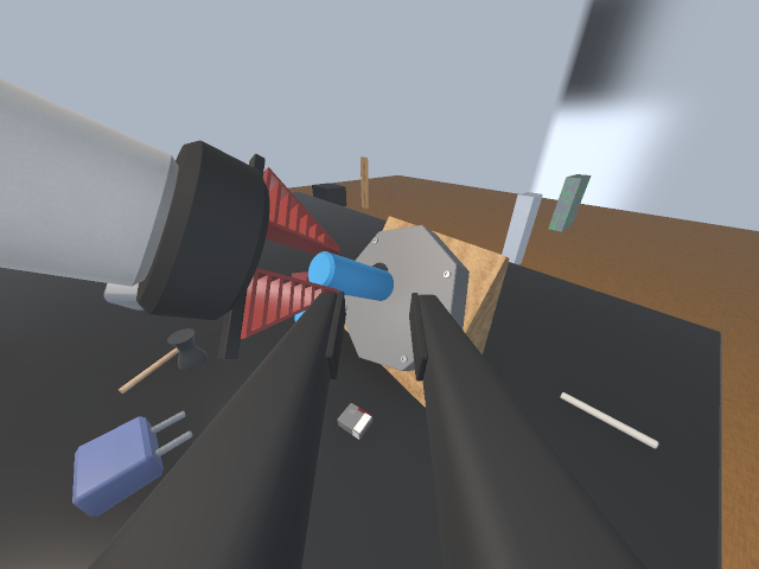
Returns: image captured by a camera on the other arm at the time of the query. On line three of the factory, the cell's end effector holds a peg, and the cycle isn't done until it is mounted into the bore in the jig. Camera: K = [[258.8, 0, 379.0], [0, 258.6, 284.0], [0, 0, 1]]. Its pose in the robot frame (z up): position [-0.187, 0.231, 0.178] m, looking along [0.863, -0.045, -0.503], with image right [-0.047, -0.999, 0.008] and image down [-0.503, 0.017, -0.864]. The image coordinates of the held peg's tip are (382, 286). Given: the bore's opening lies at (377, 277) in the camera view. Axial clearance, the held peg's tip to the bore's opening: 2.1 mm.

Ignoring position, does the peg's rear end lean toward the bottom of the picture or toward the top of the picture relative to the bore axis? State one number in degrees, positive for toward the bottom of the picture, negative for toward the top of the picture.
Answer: 1
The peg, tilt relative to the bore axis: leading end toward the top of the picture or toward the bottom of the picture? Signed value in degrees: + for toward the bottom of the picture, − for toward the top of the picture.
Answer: -1
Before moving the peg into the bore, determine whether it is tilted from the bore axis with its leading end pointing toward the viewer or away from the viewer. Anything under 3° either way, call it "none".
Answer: Away
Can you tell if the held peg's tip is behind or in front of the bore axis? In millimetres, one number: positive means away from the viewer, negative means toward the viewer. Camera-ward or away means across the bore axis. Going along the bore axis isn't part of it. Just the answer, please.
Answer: -11
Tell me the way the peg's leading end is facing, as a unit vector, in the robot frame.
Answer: [0.56, -0.65, -0.52]
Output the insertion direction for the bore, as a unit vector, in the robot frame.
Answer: [0.49, -0.69, -0.52]
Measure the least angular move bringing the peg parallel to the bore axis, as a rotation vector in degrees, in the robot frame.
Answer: [-1, 2, -4]
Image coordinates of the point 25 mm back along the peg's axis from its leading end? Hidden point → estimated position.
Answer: (362, 281)
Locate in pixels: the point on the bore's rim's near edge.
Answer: (387, 280)
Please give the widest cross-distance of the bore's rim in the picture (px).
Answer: 30
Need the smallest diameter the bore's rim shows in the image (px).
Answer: 21
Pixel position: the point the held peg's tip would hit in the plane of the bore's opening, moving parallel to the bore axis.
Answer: (384, 286)
